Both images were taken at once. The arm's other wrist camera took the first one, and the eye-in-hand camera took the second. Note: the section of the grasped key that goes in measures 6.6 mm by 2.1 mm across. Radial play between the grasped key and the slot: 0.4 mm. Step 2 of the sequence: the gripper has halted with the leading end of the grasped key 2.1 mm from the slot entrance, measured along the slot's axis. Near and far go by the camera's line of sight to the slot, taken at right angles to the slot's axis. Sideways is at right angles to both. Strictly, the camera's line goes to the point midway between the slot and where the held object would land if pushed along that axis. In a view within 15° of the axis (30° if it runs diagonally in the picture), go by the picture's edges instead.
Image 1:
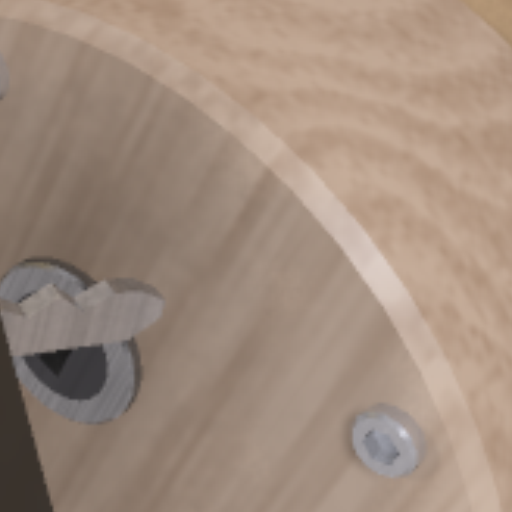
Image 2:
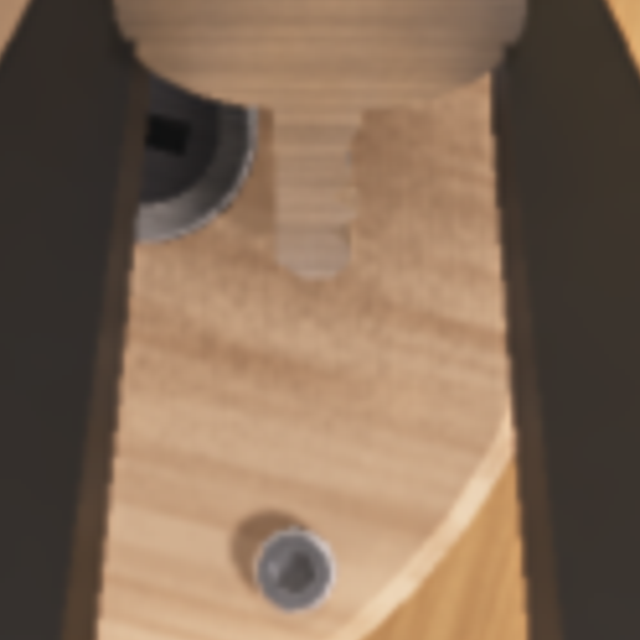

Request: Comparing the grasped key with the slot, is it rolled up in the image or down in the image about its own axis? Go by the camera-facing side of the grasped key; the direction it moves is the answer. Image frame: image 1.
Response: Up
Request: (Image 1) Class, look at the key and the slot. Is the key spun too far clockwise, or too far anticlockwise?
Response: anticlockwise
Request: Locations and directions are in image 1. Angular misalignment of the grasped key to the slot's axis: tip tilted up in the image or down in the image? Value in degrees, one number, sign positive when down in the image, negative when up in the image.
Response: 24
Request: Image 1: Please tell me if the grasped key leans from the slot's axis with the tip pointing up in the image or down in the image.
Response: Down
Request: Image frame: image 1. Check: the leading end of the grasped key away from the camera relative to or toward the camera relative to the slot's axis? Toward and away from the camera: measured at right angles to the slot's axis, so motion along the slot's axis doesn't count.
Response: Toward
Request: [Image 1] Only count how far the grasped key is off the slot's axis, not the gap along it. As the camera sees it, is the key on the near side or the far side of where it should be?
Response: the near side
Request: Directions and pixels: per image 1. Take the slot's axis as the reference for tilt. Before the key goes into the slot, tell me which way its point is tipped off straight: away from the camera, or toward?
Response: Toward
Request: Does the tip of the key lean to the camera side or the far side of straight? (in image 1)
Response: It leans to the camera side, by 8°.
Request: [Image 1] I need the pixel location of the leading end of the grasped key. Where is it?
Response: (157, 302)
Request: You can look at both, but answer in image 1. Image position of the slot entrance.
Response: (59, 345)
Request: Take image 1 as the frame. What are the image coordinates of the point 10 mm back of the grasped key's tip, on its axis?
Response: (63, 314)
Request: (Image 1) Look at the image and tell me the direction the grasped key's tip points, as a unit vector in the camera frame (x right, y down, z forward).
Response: [0.91, -0.10, 0.40]
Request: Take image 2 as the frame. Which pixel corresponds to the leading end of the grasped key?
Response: (317, 267)
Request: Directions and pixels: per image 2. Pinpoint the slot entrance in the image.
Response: (146, 129)
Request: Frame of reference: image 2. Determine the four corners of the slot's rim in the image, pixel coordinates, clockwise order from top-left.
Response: (109, 102), (192, 123), (183, 157), (100, 136)
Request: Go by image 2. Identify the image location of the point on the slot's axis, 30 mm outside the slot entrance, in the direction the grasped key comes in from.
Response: (69, 98)
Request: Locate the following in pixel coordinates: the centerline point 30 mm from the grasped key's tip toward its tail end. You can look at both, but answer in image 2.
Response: (319, 83)
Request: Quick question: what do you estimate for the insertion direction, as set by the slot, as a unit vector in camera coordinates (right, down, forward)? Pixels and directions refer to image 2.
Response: [0.08, 0.14, 0.99]
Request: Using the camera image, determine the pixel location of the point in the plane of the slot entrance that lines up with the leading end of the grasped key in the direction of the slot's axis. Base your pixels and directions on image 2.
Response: (320, 267)
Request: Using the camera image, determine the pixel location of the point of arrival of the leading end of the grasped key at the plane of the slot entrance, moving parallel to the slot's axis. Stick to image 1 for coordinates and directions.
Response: (171, 292)
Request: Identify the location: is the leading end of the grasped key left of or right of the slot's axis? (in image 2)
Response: Right
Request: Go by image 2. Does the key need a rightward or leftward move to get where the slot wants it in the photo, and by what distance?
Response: Leftward, 14.8 mm
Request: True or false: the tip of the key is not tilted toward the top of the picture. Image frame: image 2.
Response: True
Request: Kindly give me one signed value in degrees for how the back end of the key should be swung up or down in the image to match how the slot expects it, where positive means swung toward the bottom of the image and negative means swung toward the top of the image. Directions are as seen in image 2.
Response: +25°
